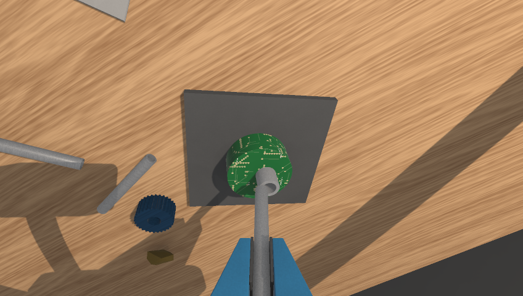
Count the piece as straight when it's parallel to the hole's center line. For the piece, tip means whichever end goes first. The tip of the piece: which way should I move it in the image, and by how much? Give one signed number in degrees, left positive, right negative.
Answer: 9°

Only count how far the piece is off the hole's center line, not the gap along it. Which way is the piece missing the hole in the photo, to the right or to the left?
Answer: It's missing it to the left.

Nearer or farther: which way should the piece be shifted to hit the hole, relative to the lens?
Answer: Farther

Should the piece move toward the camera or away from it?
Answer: away

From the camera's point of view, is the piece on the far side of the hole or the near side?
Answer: The near side
